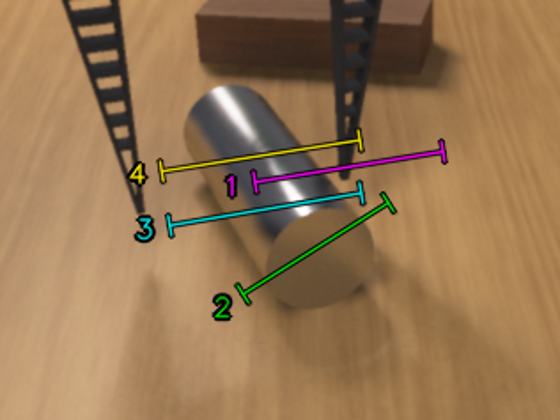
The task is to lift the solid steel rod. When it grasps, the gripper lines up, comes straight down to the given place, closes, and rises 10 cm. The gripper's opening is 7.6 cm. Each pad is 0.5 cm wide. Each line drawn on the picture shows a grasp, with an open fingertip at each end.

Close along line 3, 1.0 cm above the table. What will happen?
It's held firmly, and lifts cleanly.
